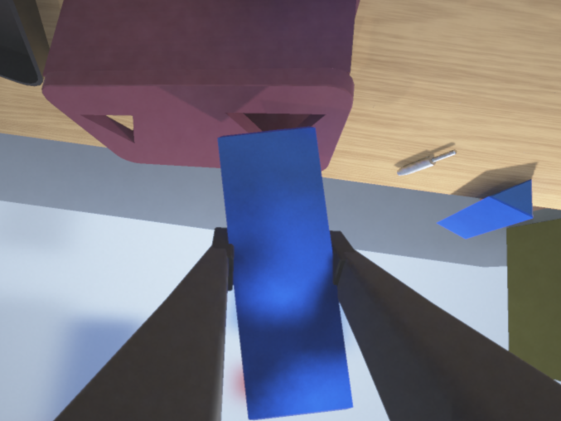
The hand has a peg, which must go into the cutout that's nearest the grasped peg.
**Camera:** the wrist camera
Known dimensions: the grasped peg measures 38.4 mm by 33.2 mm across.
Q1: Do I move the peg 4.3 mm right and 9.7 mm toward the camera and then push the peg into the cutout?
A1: No. That move goes the wrong way. Tilt the peg's tail end 14° left and 6° toward the camera, pivoting on its tip. Twist it 10° counterclockwise, as seen from its tail end. Shift the peg 4.3 mm right and 9.7 mm away from the camera. Then push it straight in.
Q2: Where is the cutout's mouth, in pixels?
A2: [274, 130]
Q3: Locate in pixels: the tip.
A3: [263, 142]
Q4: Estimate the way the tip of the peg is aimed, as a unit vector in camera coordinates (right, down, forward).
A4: [-0.11, -0.99, 0.06]
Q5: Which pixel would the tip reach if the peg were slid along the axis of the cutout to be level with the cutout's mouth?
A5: [266, 116]
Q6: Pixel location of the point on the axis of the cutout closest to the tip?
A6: [271, 154]
